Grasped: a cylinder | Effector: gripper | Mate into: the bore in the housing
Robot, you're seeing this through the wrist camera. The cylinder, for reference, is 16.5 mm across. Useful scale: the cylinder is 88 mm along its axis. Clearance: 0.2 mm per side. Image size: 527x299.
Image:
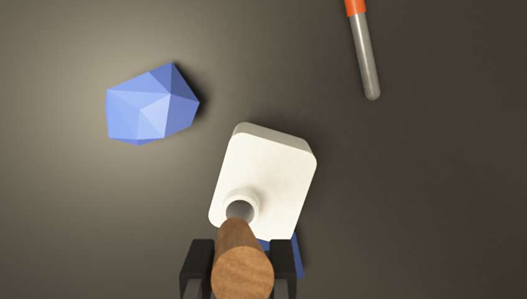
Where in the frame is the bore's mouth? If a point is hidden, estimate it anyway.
(240, 213)
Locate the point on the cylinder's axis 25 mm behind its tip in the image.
(236, 241)
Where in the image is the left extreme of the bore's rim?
(225, 211)
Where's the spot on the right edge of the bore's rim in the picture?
(254, 215)
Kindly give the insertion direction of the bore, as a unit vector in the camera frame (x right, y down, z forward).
[0.00, -0.24, 0.97]
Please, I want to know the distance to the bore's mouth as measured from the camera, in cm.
21.5 cm
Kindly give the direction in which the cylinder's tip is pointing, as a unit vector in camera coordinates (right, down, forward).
[-0.10, 0.09, 0.99]
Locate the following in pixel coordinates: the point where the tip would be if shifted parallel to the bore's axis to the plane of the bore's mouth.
(238, 210)
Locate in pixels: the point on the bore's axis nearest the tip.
(236, 237)
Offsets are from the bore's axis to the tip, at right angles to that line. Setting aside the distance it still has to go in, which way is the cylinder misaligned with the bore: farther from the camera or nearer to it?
Nearer
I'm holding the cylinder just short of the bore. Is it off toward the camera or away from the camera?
It's off toward the camera.
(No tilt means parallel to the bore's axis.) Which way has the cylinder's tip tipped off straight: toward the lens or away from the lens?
Away from the lens, by 20°.
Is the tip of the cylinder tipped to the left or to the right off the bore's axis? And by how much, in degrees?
3 deg left
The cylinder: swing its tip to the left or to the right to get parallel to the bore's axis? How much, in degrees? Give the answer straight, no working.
3 deg right
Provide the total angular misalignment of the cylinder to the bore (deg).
20
